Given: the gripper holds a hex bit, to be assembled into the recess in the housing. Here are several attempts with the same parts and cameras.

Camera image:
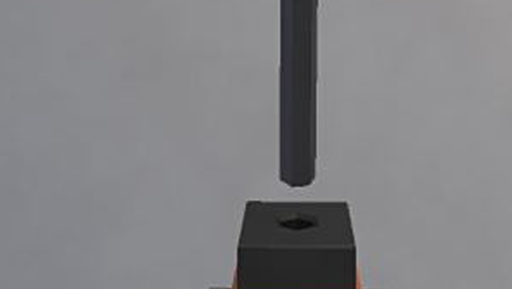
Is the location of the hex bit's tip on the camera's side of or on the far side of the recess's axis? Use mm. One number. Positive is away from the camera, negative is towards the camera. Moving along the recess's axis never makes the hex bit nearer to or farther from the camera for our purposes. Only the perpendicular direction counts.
-2.4
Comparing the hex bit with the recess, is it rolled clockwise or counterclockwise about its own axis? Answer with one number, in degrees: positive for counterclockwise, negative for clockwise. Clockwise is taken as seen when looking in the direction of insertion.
-19
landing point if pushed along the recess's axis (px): (297, 226)

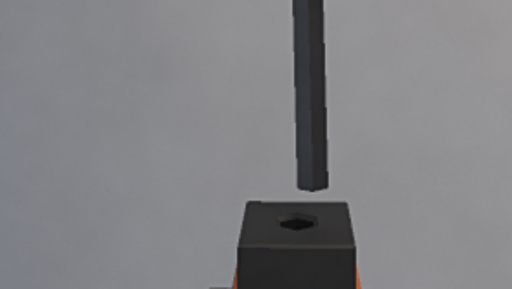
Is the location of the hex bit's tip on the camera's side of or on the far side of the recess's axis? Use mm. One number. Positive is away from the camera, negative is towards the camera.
2.2
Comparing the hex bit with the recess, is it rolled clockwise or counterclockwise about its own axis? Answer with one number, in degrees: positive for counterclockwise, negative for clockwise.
0
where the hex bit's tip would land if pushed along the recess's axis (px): (312, 216)

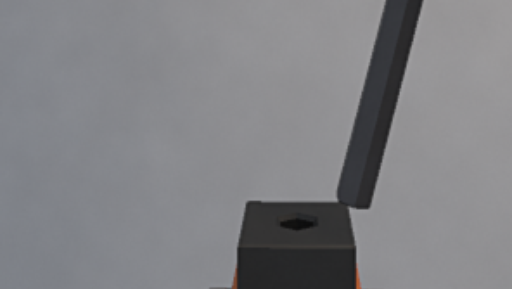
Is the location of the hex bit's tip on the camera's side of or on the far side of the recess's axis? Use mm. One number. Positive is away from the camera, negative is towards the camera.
-6.6
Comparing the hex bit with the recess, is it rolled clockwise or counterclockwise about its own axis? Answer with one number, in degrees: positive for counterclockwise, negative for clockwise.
0
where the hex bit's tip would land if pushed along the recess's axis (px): (352, 237)

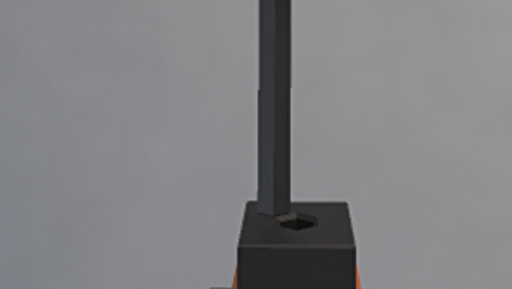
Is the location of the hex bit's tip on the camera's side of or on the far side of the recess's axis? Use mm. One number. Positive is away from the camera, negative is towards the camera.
-2.5
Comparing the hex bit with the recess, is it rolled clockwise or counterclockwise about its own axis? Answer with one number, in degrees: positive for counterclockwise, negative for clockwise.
0
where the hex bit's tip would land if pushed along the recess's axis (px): (273, 226)

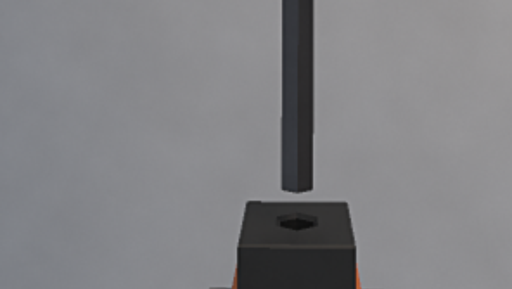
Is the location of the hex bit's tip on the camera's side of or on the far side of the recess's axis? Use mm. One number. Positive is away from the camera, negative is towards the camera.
0.0
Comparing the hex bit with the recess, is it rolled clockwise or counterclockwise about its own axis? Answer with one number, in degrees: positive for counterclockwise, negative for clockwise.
0
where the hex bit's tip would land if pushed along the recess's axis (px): (296, 221)

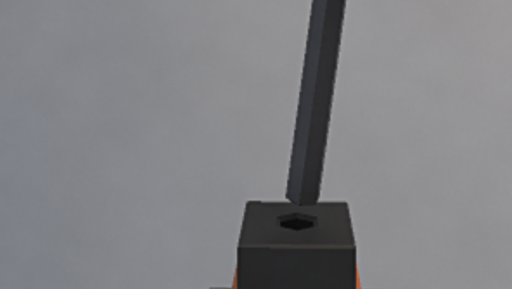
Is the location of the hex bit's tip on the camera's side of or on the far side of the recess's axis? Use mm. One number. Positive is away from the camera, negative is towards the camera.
1.3
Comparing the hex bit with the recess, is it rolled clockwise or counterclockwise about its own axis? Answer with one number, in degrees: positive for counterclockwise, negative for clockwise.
-11
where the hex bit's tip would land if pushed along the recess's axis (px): (302, 218)

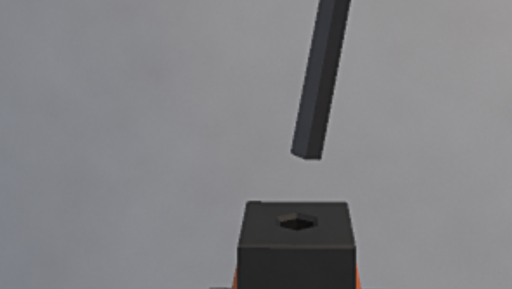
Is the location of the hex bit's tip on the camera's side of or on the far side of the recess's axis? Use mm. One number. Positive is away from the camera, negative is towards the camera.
2.0
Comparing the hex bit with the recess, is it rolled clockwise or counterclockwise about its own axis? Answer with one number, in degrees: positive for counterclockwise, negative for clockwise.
-4
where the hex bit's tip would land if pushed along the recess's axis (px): (305, 216)

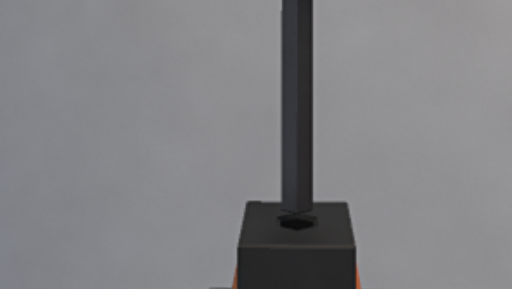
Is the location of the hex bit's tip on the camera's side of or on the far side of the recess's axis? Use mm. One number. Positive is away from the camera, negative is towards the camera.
0.0
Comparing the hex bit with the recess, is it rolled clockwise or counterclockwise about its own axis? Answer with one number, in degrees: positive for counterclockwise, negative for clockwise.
0
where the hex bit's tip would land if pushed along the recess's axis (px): (296, 221)
